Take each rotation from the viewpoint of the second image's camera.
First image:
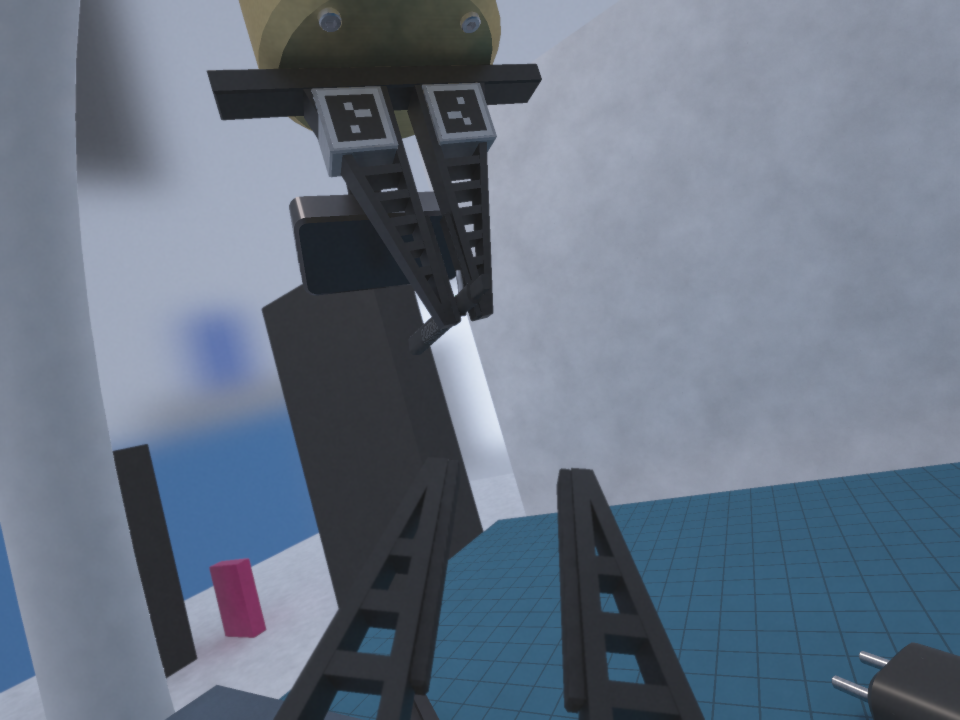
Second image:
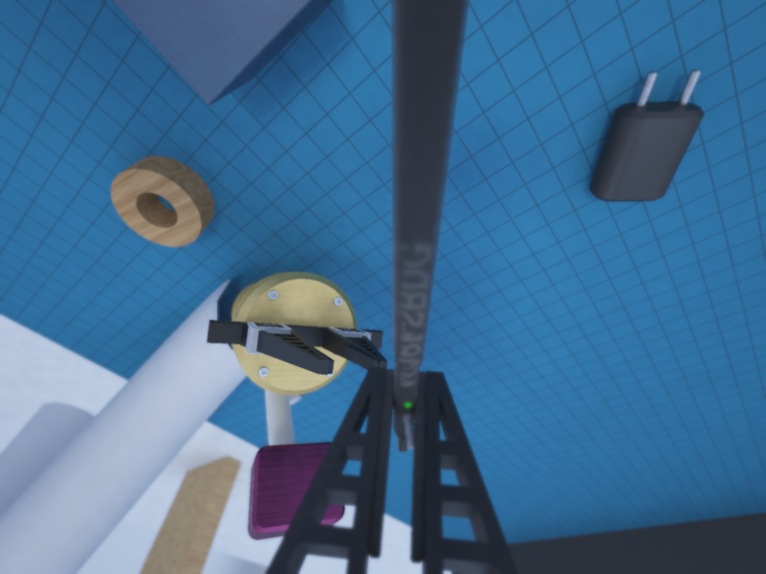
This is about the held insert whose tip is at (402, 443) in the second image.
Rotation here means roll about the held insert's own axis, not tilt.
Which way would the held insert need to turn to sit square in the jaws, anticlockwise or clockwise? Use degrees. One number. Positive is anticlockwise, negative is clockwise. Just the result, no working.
-11
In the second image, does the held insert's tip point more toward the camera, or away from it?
away
